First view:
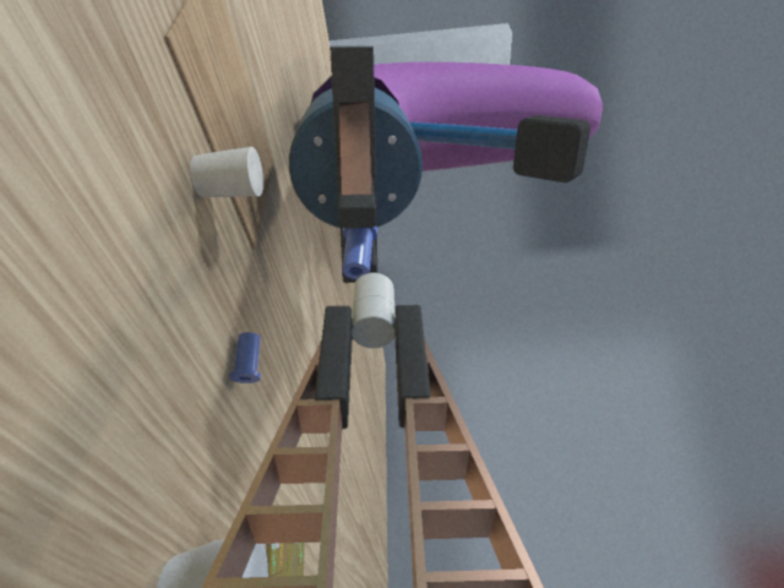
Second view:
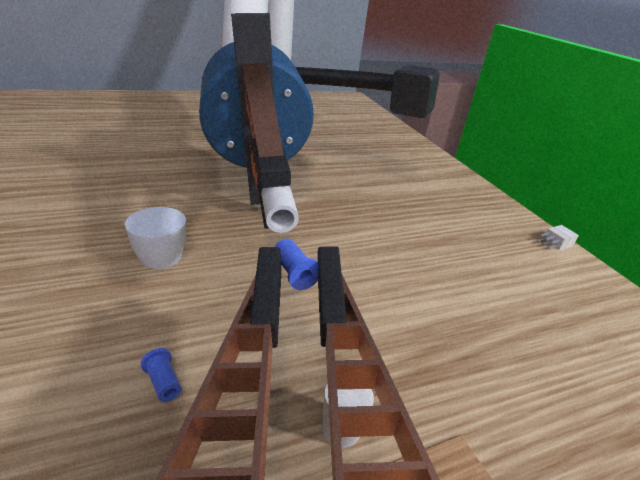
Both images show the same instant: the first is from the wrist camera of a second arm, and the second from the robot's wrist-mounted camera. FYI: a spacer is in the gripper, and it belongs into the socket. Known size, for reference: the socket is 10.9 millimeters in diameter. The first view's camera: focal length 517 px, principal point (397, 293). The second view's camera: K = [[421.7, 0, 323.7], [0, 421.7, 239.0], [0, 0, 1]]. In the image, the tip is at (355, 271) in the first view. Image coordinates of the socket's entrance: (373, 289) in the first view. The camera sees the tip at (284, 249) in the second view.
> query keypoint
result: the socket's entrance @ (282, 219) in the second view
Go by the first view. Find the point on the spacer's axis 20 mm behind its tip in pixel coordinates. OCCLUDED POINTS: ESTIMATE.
(360, 233)
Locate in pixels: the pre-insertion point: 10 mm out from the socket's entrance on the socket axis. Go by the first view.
(373, 273)
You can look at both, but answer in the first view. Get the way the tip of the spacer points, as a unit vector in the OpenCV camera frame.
[-0.04, 0.81, -0.58]
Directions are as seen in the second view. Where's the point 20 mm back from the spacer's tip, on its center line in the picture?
(303, 273)
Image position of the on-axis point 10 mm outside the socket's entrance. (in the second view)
(285, 231)
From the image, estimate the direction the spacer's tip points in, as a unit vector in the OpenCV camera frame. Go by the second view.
[-0.46, -0.48, 0.75]
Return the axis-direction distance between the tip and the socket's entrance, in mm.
13.1 mm
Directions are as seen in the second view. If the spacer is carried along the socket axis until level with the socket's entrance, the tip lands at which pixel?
(280, 232)
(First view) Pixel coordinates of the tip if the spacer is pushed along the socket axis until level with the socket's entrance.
(354, 291)
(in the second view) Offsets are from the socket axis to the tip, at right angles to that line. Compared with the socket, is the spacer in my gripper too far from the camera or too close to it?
It's too far from the camera.
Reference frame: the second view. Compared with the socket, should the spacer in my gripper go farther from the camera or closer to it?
It should go closer to the camera.
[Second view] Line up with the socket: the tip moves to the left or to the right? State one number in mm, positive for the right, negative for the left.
2.0
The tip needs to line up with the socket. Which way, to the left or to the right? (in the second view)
right
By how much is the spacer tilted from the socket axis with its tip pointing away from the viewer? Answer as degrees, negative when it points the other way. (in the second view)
2
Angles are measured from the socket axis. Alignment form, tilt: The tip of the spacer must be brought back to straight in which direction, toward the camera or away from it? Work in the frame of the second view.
The tip must be brought back 2° toward the camera.
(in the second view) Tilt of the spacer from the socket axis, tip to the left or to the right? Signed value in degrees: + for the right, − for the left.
-16
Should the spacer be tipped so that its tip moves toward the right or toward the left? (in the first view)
Its tip should move toward the right.
